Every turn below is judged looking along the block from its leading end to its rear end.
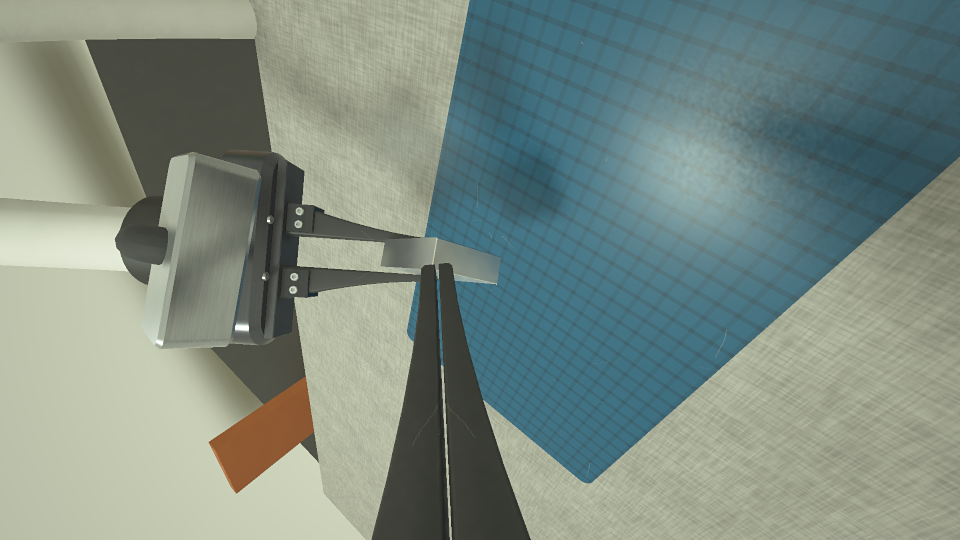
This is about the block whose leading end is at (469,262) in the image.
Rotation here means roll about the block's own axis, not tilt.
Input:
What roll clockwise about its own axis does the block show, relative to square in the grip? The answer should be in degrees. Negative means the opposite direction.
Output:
+7
